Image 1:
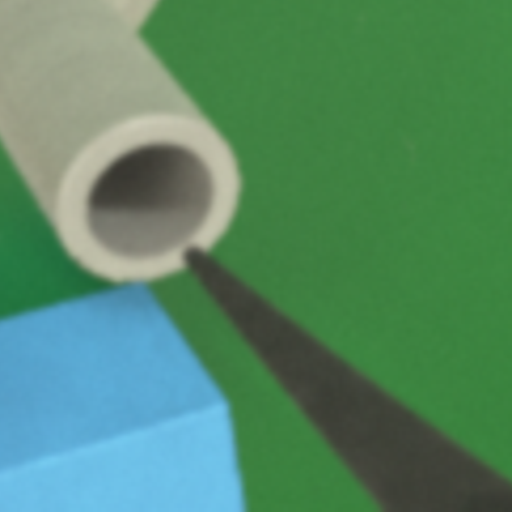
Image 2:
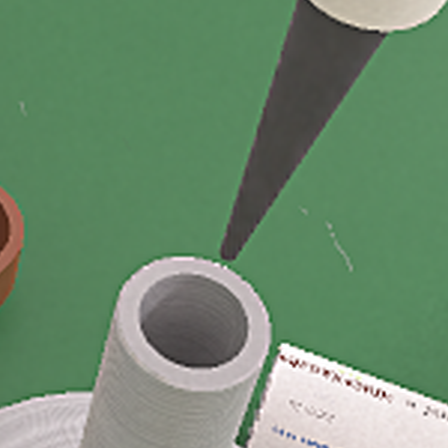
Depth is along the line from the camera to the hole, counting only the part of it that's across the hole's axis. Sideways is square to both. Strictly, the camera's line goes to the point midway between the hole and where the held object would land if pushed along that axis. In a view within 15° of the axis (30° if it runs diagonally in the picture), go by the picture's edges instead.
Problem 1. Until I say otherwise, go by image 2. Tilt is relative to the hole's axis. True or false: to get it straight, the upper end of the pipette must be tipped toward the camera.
False
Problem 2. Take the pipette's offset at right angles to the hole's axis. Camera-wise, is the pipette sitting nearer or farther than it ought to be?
farther
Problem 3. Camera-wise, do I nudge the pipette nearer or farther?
nearer
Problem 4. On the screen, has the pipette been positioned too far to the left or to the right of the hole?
It has been positioned too far to the right.
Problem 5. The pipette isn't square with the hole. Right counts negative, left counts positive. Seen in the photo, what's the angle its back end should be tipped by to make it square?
4.1°
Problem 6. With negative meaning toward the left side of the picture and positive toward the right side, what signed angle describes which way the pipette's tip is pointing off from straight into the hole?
-4.1°
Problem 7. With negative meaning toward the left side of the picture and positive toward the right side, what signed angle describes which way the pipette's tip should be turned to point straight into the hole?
+4.1°
